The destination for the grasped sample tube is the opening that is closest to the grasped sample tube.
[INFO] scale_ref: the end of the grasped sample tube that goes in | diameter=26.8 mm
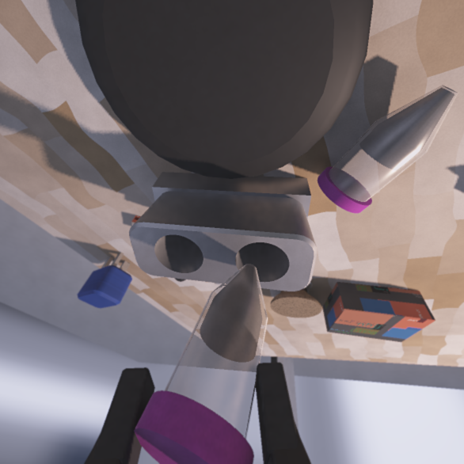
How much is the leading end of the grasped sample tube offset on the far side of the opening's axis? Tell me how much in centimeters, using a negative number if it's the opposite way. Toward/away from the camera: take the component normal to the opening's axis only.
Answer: 0.27
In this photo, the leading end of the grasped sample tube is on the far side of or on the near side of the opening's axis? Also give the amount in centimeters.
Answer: far side, 0.27 cm
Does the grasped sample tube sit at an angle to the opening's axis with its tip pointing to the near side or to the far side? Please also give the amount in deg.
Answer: far side, 1 deg
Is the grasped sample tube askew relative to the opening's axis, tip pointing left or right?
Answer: right
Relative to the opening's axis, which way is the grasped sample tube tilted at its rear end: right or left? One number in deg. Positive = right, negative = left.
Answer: -11
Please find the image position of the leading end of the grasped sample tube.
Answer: (250, 268)
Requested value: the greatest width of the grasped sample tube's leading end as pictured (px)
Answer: 13 px
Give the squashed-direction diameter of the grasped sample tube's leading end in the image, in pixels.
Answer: 9 px
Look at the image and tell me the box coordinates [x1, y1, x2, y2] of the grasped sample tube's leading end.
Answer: [244, 263, 256, 273]
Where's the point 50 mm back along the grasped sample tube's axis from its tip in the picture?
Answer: (213, 383)
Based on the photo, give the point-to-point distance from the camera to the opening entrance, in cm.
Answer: 12.0 cm
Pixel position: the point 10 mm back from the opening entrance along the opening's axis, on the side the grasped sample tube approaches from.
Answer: (261, 278)
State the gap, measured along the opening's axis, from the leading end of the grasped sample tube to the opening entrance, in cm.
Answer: 0.18 cm
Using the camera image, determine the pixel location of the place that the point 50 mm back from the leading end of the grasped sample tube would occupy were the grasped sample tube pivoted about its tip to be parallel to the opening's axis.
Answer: (241, 393)
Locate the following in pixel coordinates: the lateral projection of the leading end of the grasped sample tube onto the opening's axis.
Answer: (261, 265)
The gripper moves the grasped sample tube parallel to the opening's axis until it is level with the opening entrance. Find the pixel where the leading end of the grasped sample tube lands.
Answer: (250, 265)
